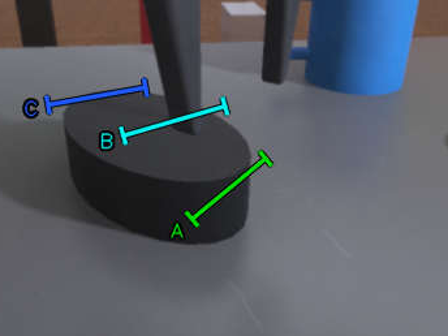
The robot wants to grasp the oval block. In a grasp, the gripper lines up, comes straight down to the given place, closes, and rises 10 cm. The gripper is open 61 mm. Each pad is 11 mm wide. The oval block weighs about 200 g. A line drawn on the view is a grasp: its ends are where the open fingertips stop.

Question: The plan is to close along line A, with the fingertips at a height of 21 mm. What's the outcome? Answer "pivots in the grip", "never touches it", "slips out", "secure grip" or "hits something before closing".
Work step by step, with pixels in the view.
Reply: Open fingertips: (192, 219) and (265, 158)
Way in: clear.
The fingers overlap it by 11 mm from their tips.
They meet a corner or a slope.
That's too steep for friction to hold.
Answer: slips out
